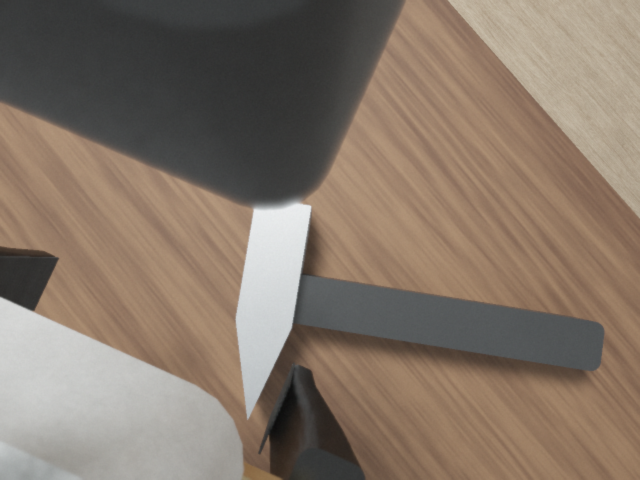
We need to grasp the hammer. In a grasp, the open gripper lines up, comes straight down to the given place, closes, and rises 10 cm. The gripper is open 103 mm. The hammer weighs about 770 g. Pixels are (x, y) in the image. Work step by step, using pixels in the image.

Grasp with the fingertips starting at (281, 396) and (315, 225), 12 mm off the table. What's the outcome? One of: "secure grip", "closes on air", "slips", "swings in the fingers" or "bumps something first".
Way in: a finger hits the hammer at (309, 219).
Answer: bumps something first
